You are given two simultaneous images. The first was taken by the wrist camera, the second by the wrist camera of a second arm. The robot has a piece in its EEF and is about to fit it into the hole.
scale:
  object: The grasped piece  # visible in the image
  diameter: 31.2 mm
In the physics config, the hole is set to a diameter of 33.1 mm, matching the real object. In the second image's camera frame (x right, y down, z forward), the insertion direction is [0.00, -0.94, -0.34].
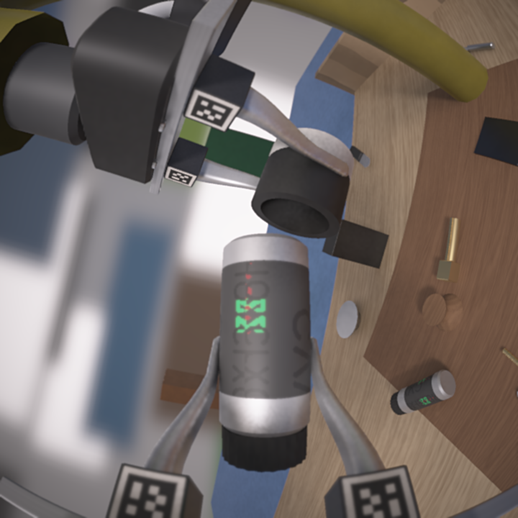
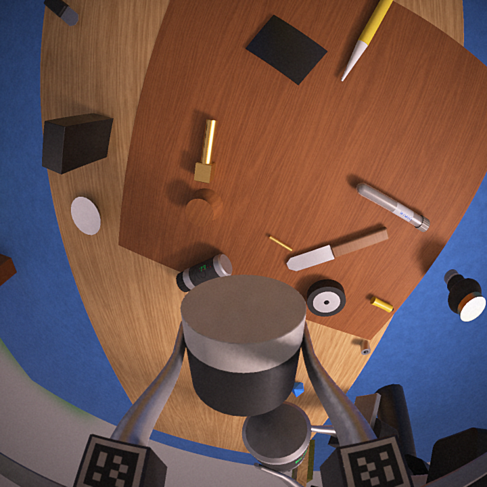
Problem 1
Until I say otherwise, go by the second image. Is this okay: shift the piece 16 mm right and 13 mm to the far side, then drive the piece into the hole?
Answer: Not yet. That move goes the wrong way. Swing the piece's rear end 8° left and 17° to the near side, pivoting on its leading end. Move the piece 16 mm left and 13 mm to the far side. Then push it straight in.
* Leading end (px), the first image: [265, 246]
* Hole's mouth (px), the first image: [294, 217]
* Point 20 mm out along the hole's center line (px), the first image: [281, 257]
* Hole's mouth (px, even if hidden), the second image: [243, 374]
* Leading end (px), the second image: [276, 430]
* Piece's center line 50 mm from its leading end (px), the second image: [280, 447]
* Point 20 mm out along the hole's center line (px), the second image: [243, 402]
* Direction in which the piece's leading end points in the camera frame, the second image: [-0.16, -0.80, -0.57]
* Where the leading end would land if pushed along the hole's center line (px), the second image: [281, 401]
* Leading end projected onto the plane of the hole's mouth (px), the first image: [283, 193]
